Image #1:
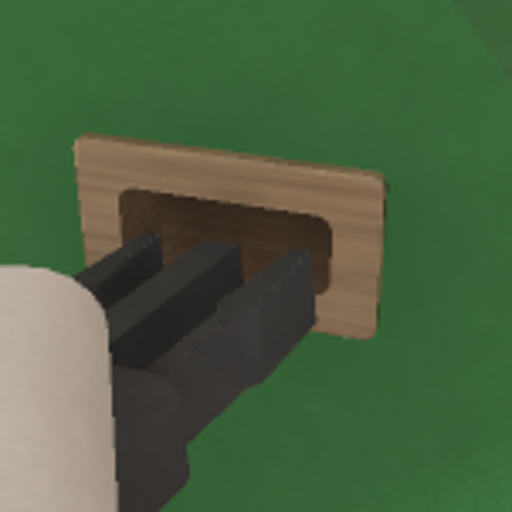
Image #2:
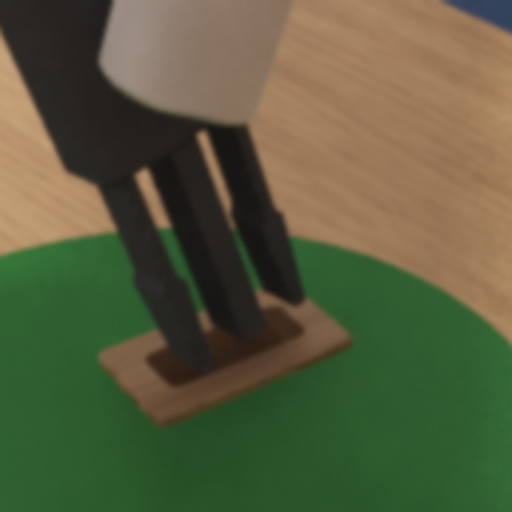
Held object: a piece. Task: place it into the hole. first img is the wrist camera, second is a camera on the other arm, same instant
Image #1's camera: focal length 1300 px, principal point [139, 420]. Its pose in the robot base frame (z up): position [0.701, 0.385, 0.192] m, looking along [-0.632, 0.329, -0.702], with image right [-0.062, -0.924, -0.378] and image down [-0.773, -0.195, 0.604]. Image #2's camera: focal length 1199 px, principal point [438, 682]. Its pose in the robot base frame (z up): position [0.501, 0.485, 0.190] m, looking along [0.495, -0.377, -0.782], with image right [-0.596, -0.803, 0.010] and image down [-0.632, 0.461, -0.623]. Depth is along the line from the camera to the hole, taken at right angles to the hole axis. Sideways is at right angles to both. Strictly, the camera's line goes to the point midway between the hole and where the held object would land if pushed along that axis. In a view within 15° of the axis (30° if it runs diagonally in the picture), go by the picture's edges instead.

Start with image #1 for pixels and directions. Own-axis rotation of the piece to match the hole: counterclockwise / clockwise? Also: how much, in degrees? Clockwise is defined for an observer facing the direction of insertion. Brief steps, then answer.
Across its tip, its midline runs from [223, 240] to [231, 314]
Matched to the hole, that would run from [228, 241] to [226, 313]
So it's rolled about 8° counterclockwise
Final answer: clockwise, 8 deg
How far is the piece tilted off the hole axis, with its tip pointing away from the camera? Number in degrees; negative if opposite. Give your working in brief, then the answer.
Tip at [227, 277]
10 mm back along its center line: [174, 319]
If it were straight, that would be at [191, 334]
The difference has a component of 2.1 px closer to the camera
At about 8.18 px/mm, that's 2.1 / 8.18 = 0.3 mm
Its tail end leans asin(0.3 / 10) = 2° that way, so its tip points farther from the camera
Final answer: 2
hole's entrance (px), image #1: [222, 241]
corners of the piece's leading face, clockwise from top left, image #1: [142, 232], [311, 249], [316, 325], [151, 303]
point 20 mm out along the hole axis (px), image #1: [147, 356]
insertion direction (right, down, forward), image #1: [0.38, -0.60, 0.70]
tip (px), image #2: [240, 327]
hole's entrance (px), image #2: [226, 344]
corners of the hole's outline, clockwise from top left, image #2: [140, 356], [276, 302], [310, 332], [172, 390]
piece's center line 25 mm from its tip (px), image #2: [173, 157]
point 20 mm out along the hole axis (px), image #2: [206, 212]
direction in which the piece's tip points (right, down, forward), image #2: [0.20, 0.61, 0.77]
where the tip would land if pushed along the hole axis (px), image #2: [242, 347]
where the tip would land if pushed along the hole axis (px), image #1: [238, 260]
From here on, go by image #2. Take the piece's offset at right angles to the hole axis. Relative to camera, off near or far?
Near
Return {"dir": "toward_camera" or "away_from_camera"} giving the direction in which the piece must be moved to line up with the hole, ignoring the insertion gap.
{"dir": "away_from_camera"}
